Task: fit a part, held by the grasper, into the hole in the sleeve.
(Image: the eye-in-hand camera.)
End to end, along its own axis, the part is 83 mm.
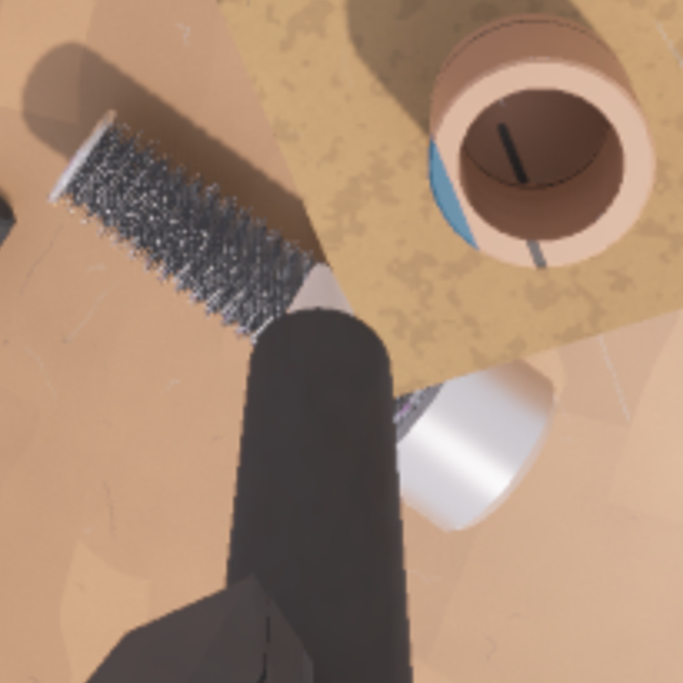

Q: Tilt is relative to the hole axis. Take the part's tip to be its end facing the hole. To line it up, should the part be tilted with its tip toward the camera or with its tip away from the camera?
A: Tilt it 4.2° with its tip away from the camera.
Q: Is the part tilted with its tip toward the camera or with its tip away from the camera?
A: It's tilted 4.2° with its tip toward the camera.
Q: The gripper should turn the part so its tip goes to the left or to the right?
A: So the tip goes to the right.
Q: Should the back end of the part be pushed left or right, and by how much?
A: Left, 4.2°
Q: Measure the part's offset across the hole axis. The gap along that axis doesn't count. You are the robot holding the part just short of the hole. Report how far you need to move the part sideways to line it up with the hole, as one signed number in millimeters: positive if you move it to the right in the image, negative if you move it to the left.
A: +18.7 mm
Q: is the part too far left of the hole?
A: yes
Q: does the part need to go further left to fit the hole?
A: no
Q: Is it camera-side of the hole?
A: No.
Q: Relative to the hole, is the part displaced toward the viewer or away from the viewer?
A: Away from the viewer
